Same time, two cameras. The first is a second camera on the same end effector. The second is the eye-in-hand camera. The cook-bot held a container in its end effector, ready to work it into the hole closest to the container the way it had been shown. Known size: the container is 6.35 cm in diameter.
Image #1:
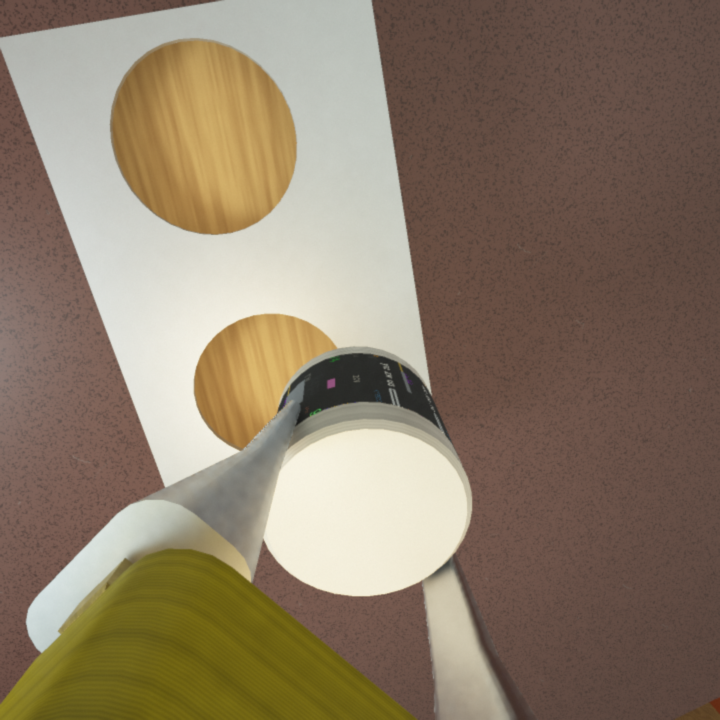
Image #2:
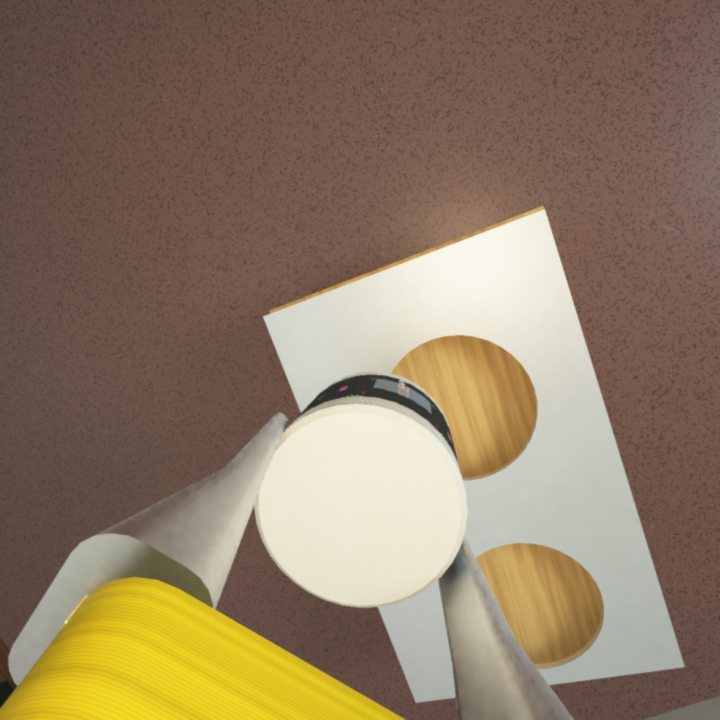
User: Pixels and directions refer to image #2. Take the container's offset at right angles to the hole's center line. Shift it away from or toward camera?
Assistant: Toward
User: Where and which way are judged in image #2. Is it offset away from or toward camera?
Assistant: Away
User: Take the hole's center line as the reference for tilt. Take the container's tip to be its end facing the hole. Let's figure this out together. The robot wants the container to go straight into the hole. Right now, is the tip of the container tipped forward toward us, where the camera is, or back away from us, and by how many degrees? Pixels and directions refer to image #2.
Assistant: Back away from us, 5 degrees.
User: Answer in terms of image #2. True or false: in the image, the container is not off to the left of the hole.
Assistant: False
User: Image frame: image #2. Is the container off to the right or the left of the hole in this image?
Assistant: The left
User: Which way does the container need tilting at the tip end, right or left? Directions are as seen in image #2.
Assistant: Right
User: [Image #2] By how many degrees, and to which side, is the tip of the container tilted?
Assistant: 4° to the left
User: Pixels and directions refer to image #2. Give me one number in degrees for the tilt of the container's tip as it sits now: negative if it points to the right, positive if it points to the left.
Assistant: +4°
